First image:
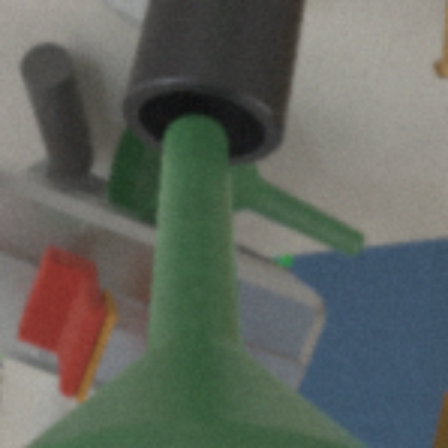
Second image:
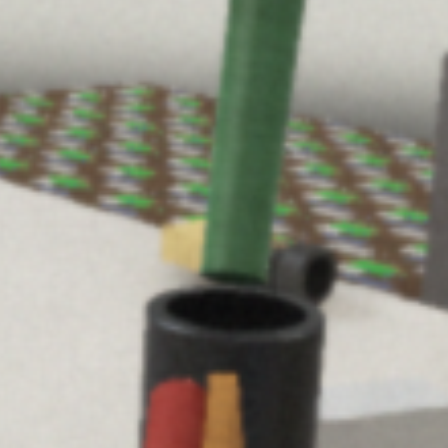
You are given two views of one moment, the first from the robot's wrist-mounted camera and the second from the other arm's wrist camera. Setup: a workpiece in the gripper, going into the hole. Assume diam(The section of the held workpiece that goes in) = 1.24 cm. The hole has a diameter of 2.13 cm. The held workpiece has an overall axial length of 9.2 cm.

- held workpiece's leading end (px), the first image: [195, 141]
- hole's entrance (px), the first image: [201, 126]
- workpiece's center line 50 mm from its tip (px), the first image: [195, 372]
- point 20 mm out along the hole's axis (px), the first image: [178, 237]
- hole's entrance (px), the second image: [235, 310]
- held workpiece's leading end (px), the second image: [232, 278]
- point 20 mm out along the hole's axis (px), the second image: [244, 178]
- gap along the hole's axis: 0.42 cm
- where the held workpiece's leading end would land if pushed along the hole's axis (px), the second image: [230, 305]
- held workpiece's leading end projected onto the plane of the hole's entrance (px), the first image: [200, 119]
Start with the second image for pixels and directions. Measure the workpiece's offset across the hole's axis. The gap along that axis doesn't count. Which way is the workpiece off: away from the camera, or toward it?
away
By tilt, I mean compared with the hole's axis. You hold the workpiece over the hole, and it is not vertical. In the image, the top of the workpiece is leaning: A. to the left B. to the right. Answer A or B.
B
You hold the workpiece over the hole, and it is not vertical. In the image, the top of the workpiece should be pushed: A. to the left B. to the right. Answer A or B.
A
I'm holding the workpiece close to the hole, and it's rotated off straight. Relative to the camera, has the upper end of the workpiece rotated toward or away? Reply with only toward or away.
away
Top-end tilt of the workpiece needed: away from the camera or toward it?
The top end needs tilting 28° toward the camera.
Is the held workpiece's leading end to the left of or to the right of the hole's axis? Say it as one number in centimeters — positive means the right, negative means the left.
-0.08
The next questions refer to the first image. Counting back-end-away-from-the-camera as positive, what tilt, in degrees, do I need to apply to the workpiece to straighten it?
28 degrees
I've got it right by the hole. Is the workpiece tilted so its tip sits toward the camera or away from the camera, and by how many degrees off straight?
Tip away from the camera, 28°
